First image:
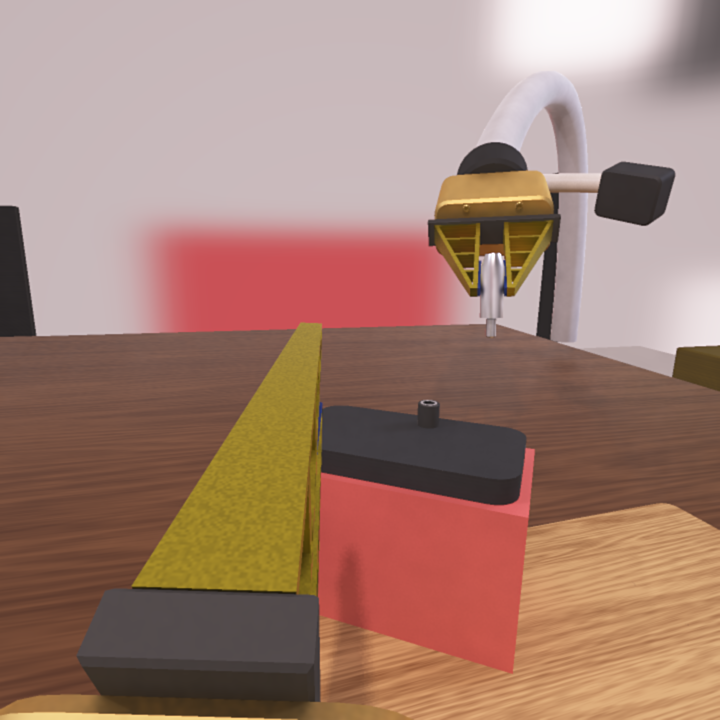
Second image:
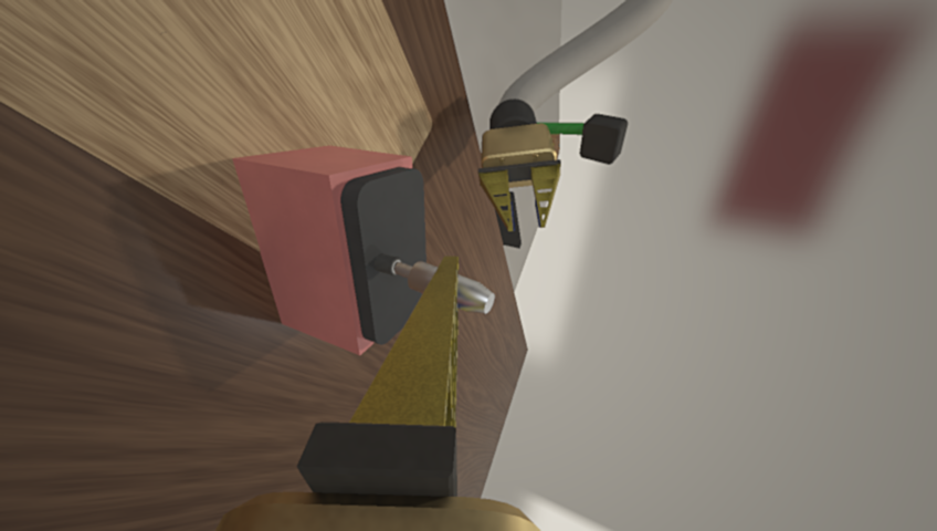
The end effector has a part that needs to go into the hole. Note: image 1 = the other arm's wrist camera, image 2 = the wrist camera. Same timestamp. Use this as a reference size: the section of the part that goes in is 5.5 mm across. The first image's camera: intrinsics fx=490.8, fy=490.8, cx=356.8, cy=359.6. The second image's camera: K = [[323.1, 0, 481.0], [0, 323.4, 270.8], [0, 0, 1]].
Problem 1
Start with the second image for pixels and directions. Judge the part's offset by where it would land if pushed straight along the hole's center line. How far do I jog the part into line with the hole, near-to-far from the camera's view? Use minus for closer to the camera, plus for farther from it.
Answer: +44.9 mm

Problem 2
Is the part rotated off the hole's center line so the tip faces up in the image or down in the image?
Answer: up

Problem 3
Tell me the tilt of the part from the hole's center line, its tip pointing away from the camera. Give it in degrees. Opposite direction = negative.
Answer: 2

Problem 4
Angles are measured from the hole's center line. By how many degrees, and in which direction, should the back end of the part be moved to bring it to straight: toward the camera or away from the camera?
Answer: 2°, away from the camera
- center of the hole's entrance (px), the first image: (428, 402)
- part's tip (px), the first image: (490, 337)
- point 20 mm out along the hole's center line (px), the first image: (430, 365)
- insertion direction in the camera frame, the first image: [-0.01, 0.97, 0.23]
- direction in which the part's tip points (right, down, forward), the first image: [0.01, 0.99, 0.14]
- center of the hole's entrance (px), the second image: (396, 266)
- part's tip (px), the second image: (397, 267)
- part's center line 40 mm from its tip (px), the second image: (477, 298)
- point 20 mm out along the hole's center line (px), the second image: (425, 274)
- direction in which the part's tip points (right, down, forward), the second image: [-0.88, -0.31, 0.37]
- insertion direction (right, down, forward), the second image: [-0.91, -0.23, 0.33]
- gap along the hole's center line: 30.1 mm
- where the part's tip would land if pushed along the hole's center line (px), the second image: (343, 252)
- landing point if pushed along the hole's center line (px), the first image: (486, 389)

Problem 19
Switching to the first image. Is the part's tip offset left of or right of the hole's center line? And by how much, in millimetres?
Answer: right, 30.3 mm

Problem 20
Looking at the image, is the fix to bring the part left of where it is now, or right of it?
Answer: The fix is to bring it left.
